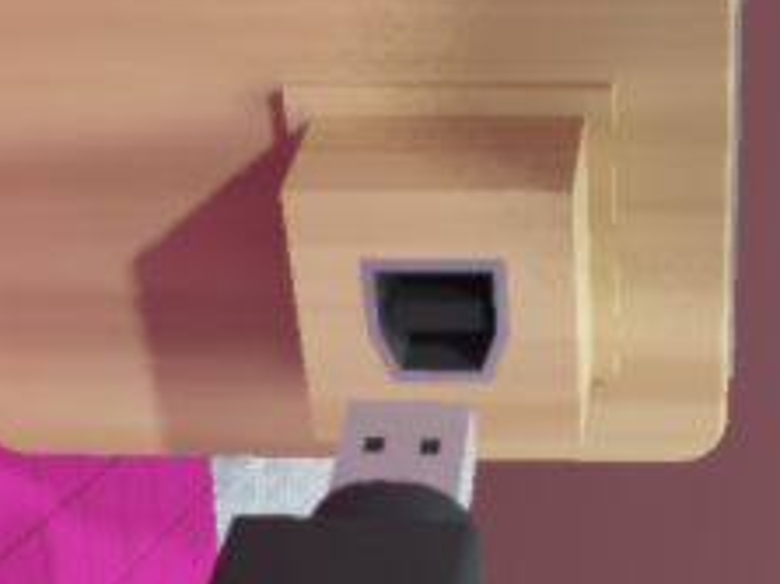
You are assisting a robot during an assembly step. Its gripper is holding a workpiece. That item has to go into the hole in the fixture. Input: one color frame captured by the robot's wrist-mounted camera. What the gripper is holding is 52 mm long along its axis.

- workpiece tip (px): x=414, y=447
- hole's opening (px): x=437, y=321
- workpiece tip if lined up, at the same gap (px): x=410, y=427
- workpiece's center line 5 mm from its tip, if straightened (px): x=404, y=487
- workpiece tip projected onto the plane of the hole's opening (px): x=440, y=341
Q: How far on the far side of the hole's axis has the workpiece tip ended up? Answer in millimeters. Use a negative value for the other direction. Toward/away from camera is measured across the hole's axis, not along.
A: 1
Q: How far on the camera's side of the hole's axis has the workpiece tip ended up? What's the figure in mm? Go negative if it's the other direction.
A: -1
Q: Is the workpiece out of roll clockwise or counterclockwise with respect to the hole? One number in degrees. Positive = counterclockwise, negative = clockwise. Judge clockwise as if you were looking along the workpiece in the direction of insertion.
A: -2
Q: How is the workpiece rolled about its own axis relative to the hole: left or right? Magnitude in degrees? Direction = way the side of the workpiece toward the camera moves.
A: right, 2°
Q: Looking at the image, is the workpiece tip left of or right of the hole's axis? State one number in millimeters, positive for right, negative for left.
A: 1
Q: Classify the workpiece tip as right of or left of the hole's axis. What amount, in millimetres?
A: right, 1 mm
